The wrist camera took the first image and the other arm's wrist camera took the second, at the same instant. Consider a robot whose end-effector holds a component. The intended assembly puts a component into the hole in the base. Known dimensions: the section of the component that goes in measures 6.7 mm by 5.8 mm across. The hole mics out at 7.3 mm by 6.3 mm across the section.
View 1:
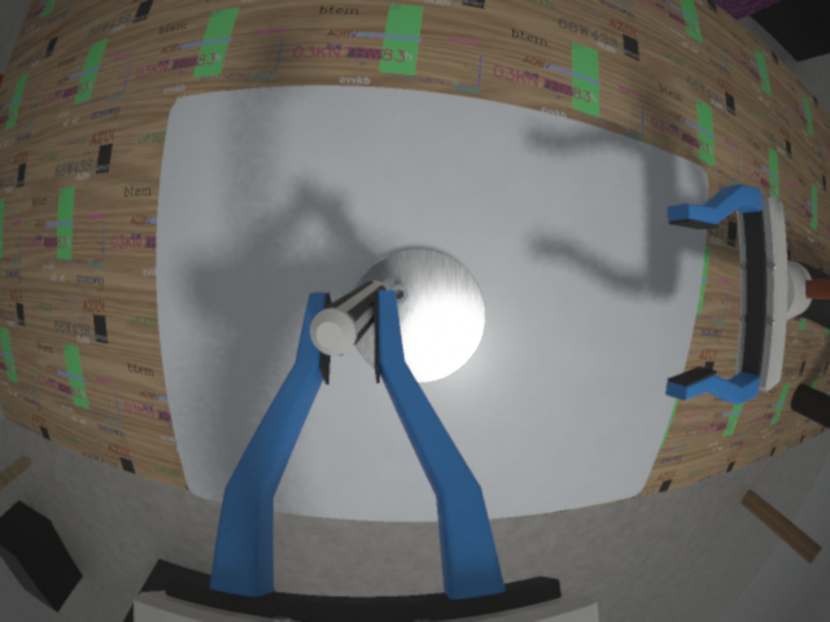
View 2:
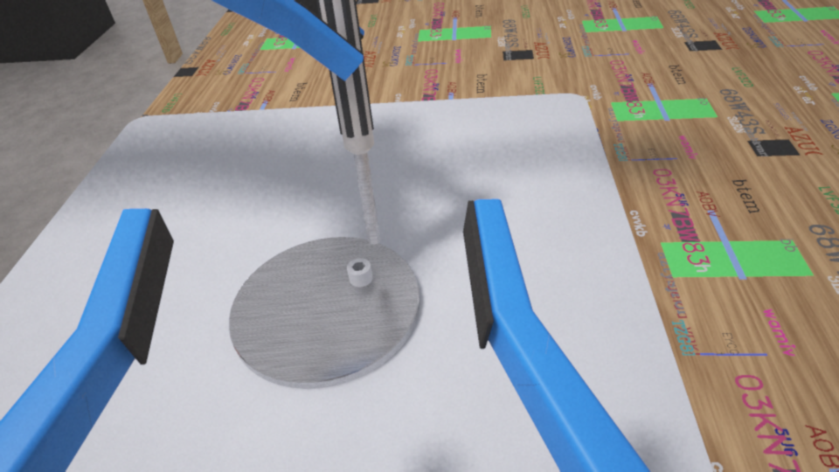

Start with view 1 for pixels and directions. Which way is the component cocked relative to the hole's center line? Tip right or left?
right
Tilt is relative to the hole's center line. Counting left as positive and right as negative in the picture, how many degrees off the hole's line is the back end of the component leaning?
8°
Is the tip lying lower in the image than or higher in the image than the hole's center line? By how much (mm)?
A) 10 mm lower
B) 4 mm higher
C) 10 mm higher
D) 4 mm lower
C
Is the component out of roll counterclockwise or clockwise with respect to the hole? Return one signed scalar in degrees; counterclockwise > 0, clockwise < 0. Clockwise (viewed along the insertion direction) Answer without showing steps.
0
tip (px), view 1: [390, 281]
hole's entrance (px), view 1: [399, 294]
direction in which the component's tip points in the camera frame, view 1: [0.07, -0.20, 0.98]
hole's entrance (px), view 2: [358, 266]
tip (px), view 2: [374, 241]
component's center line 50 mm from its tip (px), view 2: [360, 153]
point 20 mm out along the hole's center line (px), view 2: [352, 238]
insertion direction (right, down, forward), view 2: [0.08, 0.74, 0.67]
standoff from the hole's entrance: 11 mm
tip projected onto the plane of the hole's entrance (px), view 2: [377, 256]
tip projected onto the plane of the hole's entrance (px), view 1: [389, 280]
